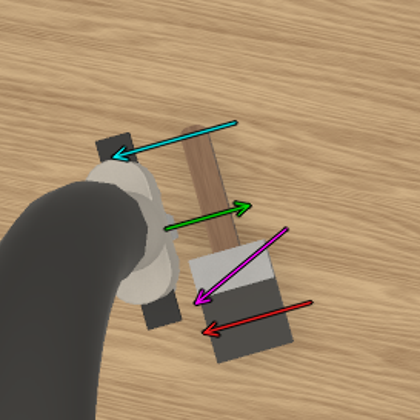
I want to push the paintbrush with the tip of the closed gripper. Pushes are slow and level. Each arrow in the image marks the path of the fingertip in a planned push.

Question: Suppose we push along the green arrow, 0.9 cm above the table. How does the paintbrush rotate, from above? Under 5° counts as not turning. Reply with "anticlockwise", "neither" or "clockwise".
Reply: clockwise
